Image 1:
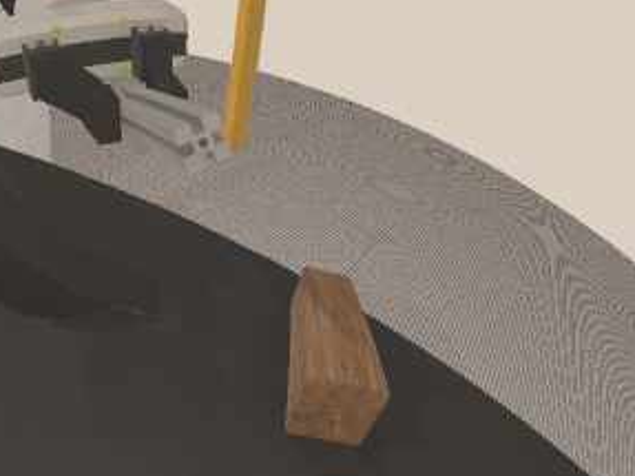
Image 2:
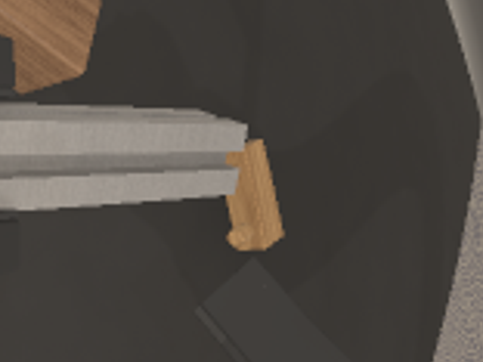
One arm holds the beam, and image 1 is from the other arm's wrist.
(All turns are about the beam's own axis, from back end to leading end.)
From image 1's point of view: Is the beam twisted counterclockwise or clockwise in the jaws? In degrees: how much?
17° counterclockwise
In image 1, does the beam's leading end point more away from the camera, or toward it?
Toward
